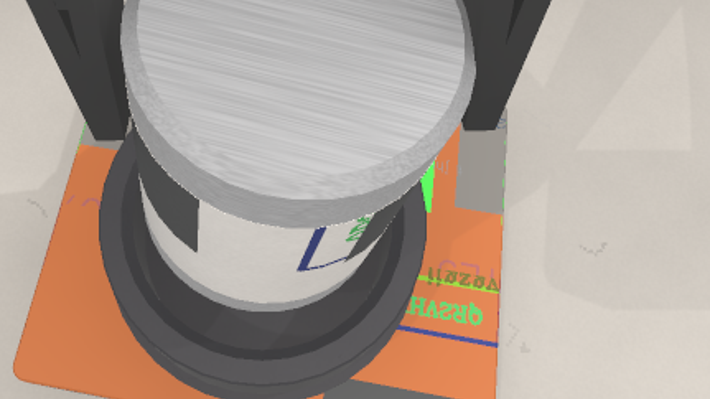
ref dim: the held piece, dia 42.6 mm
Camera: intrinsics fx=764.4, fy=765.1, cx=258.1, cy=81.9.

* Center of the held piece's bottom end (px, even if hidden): (262, 195)
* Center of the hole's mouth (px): (262, 210)
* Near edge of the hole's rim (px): (264, 348)
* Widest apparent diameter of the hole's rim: 262 px
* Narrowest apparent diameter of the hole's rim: 255 px
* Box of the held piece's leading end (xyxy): [155, 101, 366, 301]
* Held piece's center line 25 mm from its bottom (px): (275, 136)
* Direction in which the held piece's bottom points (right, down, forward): [-0.08, 0.49, 0.87]
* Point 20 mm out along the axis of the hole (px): (261, 177)
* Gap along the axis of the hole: 10.1 mm
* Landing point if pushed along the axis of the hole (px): (262, 210)
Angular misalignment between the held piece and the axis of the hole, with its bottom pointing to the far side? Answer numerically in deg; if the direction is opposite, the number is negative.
-4
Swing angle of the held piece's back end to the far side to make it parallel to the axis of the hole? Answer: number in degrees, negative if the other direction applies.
-4
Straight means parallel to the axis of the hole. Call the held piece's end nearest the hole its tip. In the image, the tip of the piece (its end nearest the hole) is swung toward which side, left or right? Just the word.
left
